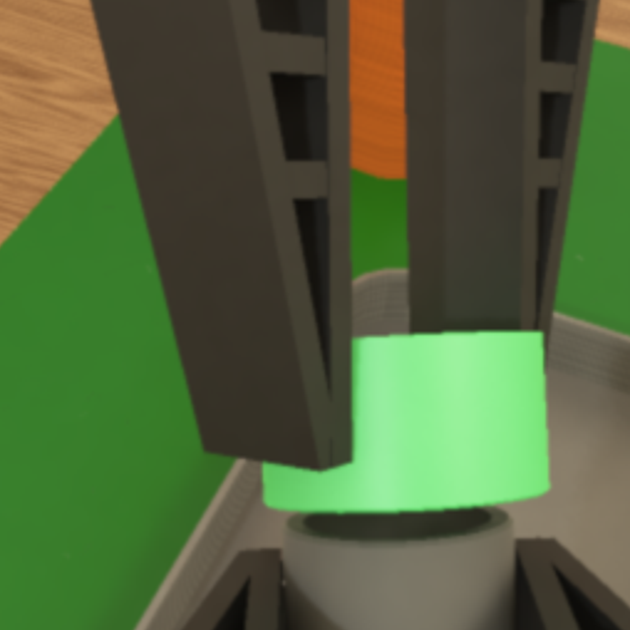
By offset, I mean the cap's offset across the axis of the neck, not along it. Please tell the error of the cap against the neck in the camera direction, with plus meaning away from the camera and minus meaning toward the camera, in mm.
-8.4 mm
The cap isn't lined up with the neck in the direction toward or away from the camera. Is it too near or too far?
Too near
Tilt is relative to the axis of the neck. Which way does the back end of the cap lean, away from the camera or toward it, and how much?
Away from the camera, 5 degrees.
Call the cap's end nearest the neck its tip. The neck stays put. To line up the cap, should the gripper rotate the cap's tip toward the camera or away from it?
Rotate the tip 5° away from the camera.
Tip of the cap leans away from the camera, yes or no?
No
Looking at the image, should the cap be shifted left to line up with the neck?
Yes
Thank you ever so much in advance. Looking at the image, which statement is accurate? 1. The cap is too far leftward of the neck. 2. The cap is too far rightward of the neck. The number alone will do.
2
